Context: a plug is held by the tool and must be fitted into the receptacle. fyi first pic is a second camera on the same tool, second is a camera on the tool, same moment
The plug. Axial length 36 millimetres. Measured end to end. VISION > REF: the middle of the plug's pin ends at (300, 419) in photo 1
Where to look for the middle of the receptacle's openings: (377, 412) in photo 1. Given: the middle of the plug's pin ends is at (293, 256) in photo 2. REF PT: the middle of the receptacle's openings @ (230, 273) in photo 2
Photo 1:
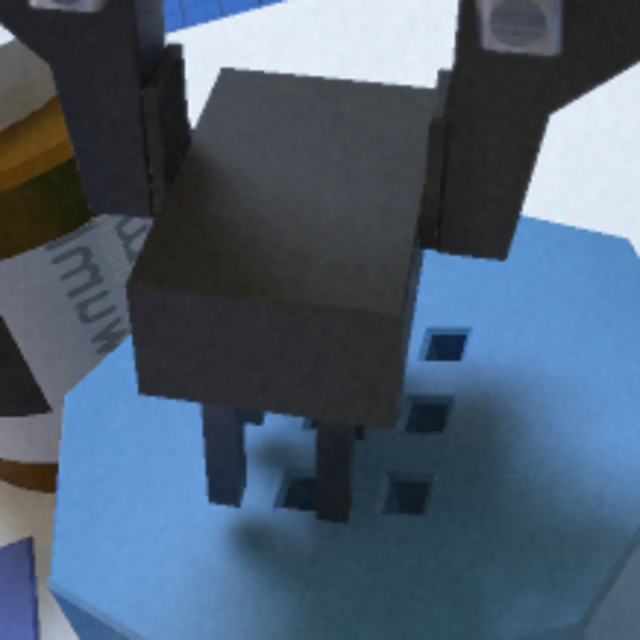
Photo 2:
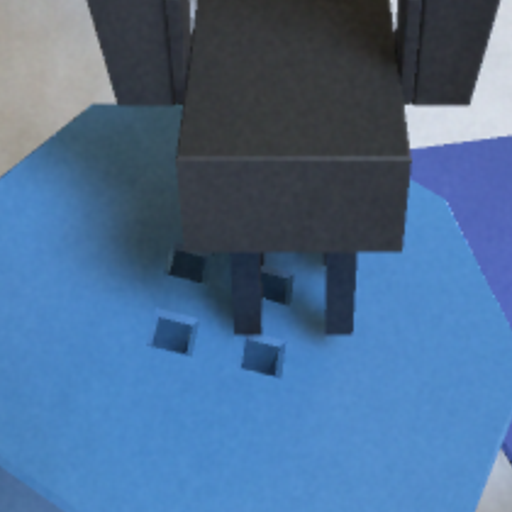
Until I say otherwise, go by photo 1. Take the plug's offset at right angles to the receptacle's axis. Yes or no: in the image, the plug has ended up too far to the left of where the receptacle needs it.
Yes
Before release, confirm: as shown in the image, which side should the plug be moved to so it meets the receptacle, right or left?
Right
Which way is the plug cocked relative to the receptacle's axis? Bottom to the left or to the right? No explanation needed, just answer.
Left
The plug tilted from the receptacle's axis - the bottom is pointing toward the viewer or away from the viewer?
Away
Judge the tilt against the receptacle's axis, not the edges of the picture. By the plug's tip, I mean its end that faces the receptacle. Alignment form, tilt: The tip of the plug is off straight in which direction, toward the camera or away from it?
The tip is off straight by 7° away from the camera.
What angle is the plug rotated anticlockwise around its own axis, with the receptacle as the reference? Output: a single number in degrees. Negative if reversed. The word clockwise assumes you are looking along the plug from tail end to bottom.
+5
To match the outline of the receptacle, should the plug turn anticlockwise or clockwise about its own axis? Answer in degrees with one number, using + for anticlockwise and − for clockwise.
-5
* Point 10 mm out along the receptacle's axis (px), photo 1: (358, 351)
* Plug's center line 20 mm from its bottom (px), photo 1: (300, 295)
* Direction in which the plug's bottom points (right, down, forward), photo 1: [0.00, 0.78, 0.63]
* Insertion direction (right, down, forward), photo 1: [0.26, 0.79, 0.55]
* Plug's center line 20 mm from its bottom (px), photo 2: (293, 153)
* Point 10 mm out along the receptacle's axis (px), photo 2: (247, 227)
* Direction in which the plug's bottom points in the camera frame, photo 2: [0.00, 0.78, 0.63]
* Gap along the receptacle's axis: 2.5 mm
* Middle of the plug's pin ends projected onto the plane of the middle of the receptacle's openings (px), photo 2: (288, 267)
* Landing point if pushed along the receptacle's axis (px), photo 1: (305, 434)
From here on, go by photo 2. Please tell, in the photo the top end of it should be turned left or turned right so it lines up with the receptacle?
right
